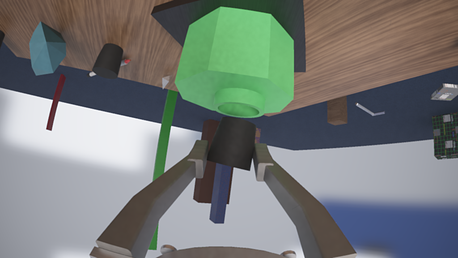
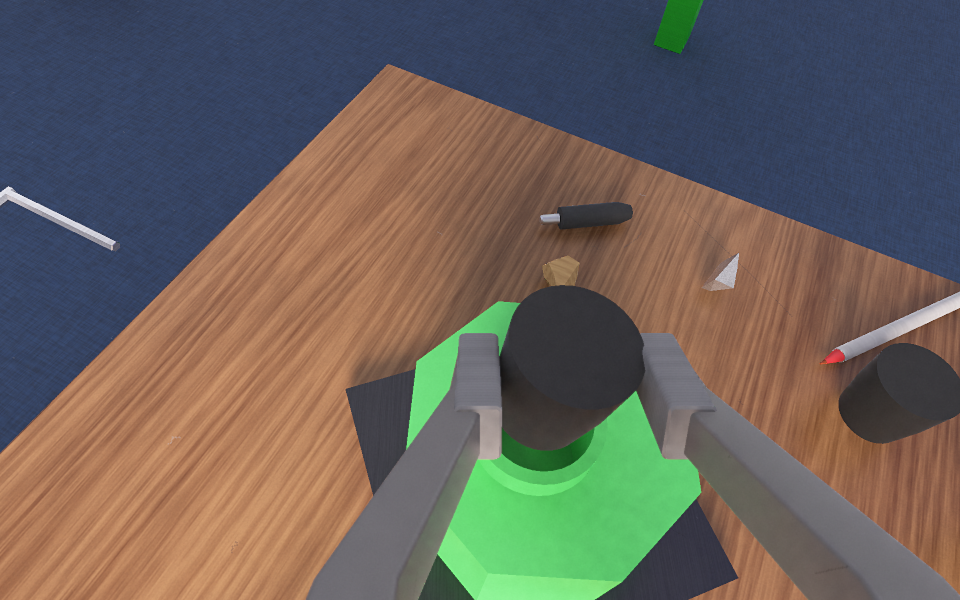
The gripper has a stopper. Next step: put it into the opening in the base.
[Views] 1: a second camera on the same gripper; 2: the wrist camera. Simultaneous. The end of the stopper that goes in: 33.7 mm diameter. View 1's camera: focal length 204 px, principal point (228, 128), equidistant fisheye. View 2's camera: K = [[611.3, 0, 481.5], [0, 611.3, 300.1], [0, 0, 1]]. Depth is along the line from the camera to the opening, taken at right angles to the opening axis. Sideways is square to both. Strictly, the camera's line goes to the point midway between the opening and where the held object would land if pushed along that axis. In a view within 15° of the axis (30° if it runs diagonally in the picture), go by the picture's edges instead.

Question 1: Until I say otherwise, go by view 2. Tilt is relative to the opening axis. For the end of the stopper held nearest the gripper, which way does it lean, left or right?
right
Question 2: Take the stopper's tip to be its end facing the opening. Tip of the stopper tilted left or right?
Left
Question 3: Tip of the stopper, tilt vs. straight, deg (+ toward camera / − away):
4°
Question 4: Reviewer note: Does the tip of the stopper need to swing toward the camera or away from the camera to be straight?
The tip needs to swing 4° away from the camera.
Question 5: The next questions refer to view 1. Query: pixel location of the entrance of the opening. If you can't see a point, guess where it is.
(238, 110)
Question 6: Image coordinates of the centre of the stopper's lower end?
(238, 122)
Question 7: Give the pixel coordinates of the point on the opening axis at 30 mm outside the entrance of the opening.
(234, 147)
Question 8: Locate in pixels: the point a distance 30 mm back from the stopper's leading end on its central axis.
(229, 158)
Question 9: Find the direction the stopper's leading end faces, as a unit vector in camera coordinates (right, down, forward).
[0.25, -0.96, 0.16]
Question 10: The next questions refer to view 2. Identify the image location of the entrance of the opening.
(540, 416)
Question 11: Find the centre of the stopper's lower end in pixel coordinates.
(540, 403)
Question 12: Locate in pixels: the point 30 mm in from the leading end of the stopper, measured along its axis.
(571, 354)
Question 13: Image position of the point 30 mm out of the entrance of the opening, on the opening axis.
(556, 373)
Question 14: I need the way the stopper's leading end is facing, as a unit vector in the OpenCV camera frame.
[-0.19, 0.56, 0.81]
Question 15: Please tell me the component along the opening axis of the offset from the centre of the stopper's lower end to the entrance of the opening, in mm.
9.7 mm
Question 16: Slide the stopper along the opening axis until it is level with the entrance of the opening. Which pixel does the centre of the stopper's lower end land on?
(535, 416)
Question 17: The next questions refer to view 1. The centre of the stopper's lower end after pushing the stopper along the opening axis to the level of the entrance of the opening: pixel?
(240, 110)
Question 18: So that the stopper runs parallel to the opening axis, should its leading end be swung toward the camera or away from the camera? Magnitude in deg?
away, 1°
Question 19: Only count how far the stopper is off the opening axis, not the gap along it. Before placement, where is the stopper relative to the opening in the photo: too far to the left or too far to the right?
It's too far to the right.
